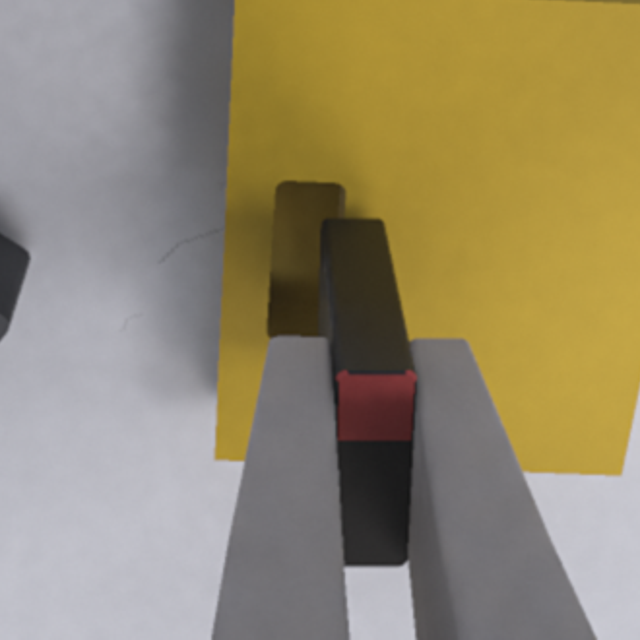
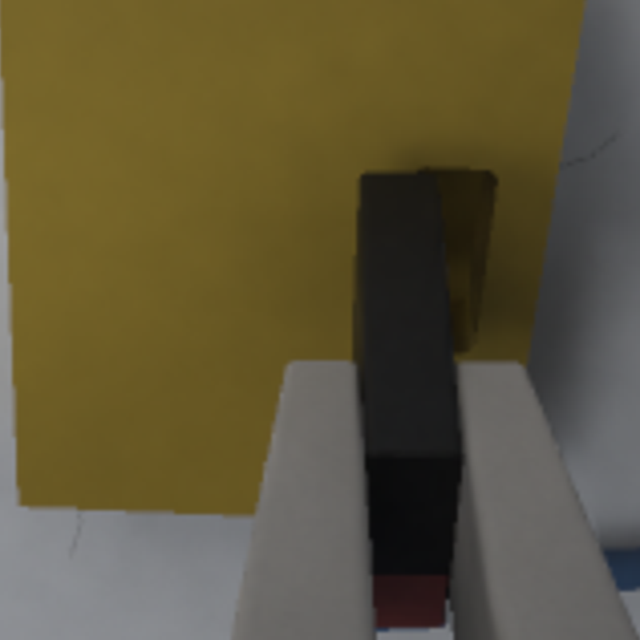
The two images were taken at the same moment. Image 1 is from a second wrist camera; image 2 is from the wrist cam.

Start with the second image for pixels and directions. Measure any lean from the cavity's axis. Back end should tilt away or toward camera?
toward
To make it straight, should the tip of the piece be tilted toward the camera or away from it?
The tip should be tilted 6° away from the camera.
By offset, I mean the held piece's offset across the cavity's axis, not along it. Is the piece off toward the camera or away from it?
toward
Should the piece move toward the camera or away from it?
away
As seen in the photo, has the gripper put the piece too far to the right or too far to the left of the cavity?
It has put it too far to the left.
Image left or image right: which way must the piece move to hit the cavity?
Image right
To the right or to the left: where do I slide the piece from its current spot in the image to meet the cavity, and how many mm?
To the right, 4.6 mm
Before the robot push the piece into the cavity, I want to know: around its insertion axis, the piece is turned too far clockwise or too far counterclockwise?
Too far counterclockwise
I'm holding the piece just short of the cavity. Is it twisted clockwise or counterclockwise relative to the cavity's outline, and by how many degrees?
Counterclockwise, 2 degrees.
